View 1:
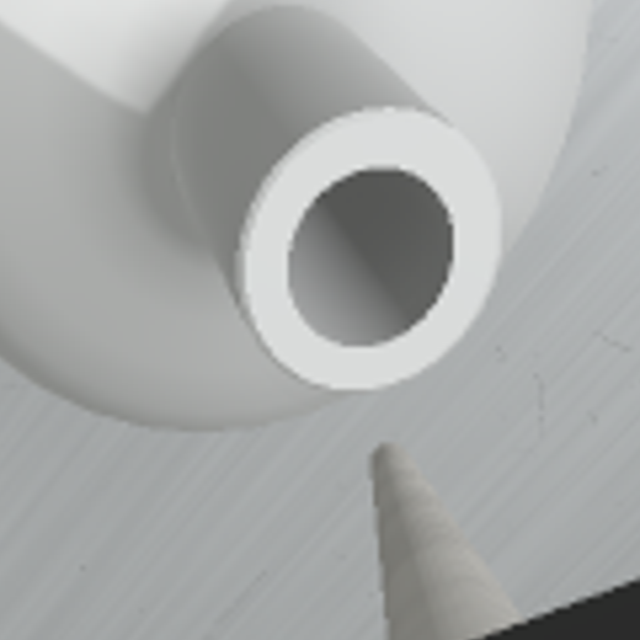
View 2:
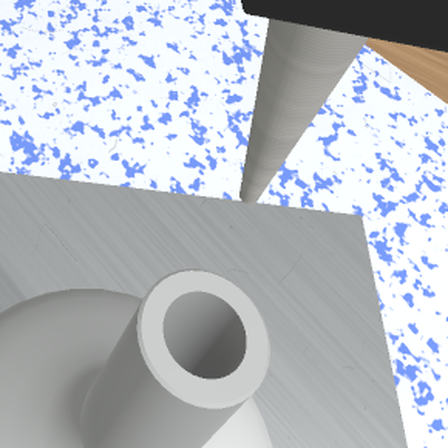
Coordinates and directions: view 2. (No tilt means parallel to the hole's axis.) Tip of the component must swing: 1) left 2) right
1
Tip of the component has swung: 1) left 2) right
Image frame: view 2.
2
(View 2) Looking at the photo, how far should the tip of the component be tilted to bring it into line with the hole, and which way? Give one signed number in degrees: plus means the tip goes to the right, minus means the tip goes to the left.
-6°
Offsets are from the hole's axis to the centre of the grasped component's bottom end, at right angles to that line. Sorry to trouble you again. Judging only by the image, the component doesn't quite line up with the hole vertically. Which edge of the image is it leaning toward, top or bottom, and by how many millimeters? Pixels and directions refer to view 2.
Top, 4.0 mm
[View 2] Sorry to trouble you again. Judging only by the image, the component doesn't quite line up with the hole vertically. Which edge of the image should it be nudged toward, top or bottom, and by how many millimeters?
Bottom, 4.0 mm
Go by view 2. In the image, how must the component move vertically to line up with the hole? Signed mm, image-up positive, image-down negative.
-4.0 mm
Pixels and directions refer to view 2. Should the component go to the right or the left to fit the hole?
It should go to the right.
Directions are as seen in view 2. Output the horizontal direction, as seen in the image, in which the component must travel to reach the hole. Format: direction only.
right
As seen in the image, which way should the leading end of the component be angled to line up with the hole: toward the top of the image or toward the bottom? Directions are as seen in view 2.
top
